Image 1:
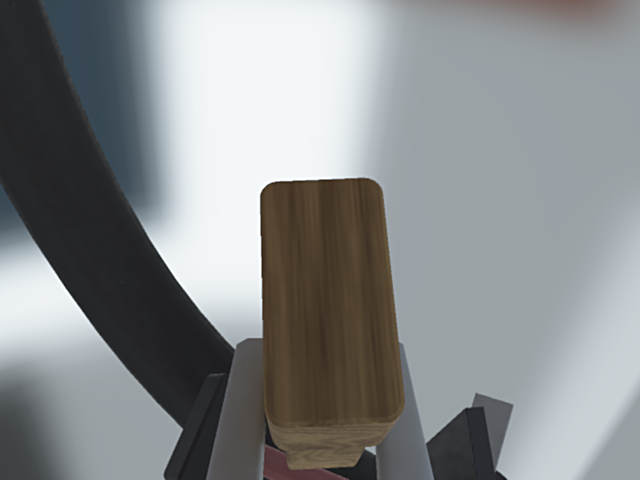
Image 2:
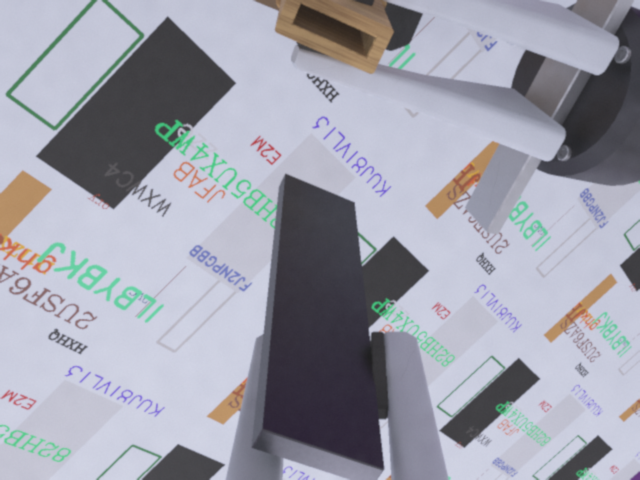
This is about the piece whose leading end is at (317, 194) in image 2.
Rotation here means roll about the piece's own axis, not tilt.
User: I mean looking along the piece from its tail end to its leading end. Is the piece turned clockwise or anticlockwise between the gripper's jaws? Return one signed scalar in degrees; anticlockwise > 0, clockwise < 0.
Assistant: -26
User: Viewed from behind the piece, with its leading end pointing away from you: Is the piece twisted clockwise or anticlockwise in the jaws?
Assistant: clockwise
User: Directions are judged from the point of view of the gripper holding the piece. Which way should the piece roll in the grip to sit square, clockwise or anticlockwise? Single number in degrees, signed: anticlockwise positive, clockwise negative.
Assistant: 26
